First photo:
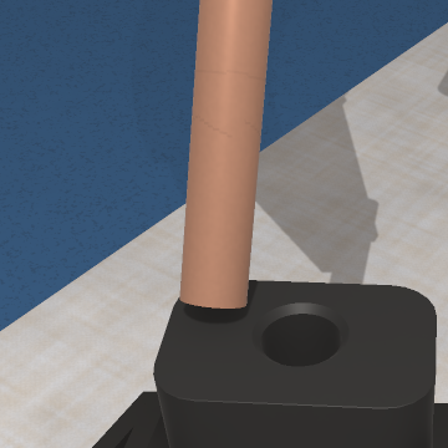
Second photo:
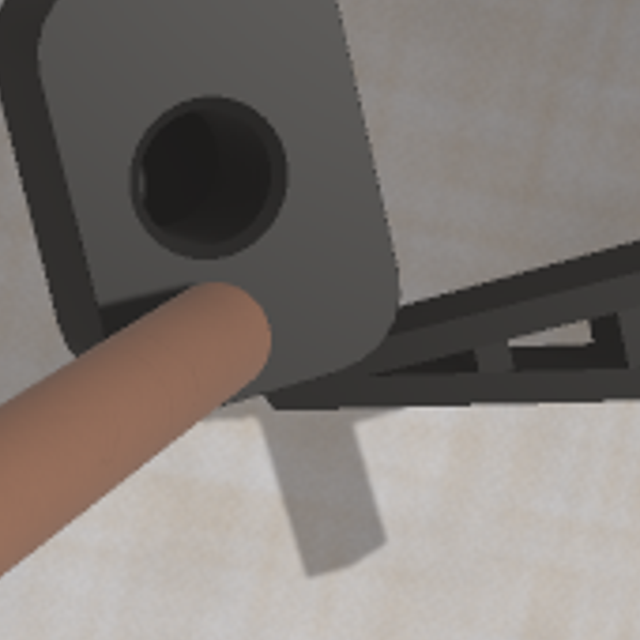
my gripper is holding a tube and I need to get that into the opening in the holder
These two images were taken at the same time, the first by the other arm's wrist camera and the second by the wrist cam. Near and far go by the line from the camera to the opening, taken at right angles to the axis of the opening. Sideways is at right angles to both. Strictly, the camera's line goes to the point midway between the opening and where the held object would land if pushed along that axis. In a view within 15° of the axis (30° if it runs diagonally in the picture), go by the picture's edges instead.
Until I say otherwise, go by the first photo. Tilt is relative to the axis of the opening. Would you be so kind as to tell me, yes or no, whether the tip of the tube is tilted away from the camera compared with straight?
No

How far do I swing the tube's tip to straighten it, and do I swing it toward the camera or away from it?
28°, away from the camera

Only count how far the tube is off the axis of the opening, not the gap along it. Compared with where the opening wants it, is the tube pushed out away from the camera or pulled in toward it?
Pushed out

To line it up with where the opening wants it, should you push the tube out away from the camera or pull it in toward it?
Pull in

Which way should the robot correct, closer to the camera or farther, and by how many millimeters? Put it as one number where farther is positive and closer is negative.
-5.5 mm

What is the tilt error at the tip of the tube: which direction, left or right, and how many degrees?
Left, 11°

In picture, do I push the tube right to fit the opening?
Yes
